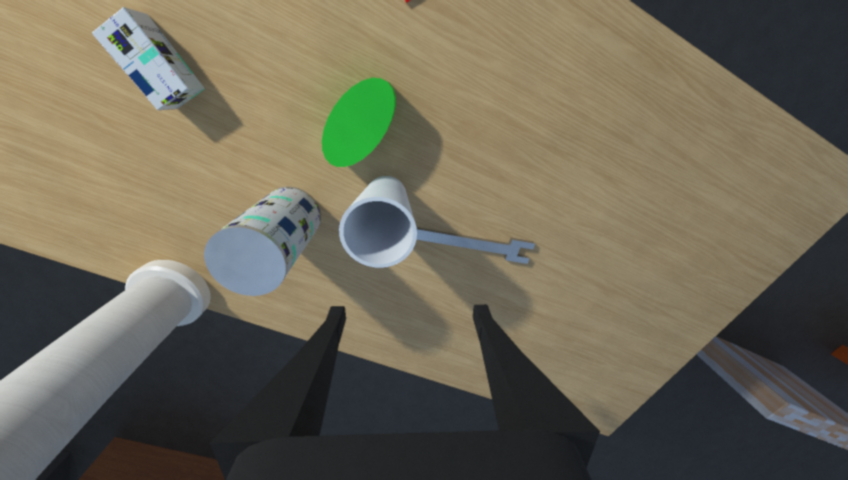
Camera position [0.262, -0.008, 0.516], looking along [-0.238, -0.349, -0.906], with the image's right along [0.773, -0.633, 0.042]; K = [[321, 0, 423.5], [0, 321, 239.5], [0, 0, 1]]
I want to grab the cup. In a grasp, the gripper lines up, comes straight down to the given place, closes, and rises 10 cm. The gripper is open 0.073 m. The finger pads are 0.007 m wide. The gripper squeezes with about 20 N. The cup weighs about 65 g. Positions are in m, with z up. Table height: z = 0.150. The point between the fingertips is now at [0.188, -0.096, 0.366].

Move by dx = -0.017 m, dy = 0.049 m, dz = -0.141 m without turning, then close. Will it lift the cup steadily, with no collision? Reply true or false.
false

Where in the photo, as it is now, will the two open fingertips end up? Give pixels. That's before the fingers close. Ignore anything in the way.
[322, 195] and [401, 195]

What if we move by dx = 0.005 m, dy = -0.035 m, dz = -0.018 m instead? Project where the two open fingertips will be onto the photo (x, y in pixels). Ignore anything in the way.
[394, 324] and [504, 322]

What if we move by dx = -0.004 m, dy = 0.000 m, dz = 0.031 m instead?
[328, 357] and [477, 354]

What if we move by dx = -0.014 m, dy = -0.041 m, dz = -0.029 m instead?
[380, 333] and [482, 331]

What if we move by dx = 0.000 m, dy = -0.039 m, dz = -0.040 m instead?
[394, 311] and [494, 310]

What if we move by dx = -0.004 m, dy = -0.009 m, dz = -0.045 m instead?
[362, 283] and [464, 282]

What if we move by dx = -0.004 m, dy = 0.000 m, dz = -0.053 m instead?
[354, 270] and [455, 269]

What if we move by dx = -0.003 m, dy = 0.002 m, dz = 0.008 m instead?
[336, 323] and [468, 321]

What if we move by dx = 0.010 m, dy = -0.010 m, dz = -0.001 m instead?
[370, 312] and [495, 311]
